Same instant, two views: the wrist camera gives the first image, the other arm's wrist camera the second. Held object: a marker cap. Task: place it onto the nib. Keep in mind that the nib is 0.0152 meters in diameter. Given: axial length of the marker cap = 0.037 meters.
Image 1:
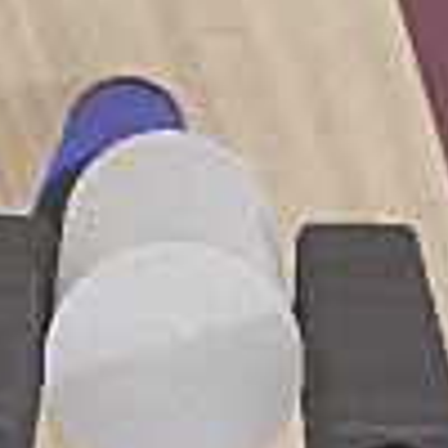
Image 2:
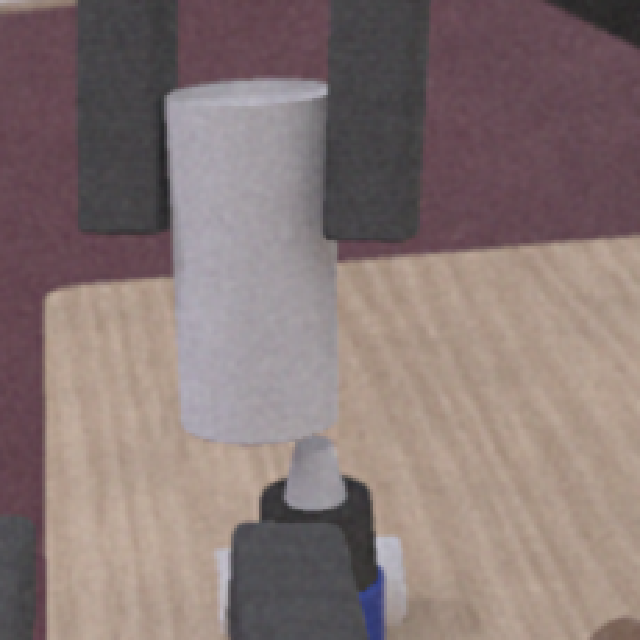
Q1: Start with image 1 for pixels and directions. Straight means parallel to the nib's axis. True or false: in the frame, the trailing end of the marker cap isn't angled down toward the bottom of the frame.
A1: False
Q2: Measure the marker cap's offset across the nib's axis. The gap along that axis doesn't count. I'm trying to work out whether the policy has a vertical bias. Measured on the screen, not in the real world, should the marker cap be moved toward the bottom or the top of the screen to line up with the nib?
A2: Bottom
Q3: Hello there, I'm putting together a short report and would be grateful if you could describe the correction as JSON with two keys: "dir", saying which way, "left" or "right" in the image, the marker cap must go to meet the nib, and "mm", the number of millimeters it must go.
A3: {"dir": "left", "mm": 5.5}
